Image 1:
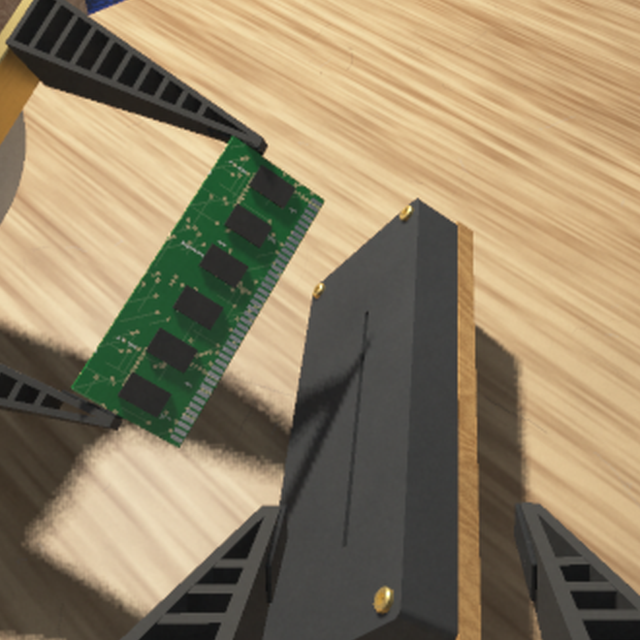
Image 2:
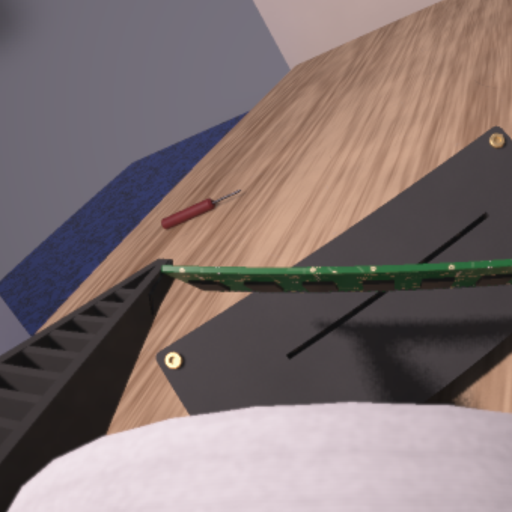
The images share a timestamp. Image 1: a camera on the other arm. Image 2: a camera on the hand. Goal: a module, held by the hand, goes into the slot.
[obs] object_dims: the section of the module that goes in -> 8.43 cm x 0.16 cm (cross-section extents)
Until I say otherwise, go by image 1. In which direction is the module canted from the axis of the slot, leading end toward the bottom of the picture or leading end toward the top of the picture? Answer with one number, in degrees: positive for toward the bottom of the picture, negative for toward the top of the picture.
3
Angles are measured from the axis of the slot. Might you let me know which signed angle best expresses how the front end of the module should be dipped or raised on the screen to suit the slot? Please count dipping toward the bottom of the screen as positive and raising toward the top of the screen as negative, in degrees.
-3°
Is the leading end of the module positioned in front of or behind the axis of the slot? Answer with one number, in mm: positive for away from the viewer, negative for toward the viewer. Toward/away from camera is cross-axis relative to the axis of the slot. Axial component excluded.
11.0
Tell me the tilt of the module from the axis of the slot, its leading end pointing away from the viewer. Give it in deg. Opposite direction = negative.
-5
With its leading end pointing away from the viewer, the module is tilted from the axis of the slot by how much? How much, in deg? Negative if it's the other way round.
-5
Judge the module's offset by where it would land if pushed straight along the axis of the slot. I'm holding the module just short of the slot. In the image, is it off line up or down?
up
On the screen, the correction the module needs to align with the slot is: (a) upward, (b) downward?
(b) downward
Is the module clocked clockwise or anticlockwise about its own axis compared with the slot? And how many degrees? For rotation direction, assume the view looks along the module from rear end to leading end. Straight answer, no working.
clockwise, 35 deg
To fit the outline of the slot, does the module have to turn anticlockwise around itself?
yes
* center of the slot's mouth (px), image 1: (356, 415)
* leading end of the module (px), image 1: (255, 318)
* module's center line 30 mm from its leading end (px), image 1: (167, 263)
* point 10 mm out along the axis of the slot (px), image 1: (330, 401)
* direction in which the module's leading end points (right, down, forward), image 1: [0.78, 0.54, 0.33]
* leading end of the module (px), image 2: (357, 289)
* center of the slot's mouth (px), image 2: (392, 285)
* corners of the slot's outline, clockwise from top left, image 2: (289, 352), (482, 214), (486, 218), (293, 357)
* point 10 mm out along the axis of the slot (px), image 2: (394, 278)
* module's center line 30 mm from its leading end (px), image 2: (349, 272)
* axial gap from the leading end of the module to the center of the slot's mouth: 38.9 mm
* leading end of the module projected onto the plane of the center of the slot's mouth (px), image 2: (356, 313)
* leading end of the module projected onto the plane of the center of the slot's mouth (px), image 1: (359, 376)
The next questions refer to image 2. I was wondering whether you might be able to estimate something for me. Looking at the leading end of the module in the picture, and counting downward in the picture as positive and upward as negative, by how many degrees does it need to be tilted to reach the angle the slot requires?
+5°
